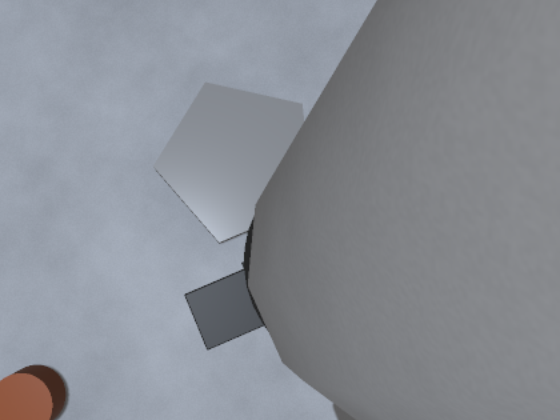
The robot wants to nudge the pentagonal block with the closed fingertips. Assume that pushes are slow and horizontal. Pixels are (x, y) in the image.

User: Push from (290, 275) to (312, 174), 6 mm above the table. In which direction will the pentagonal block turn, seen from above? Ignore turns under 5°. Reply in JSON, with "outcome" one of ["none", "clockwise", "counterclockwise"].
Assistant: {"outcome": "counterclockwise"}
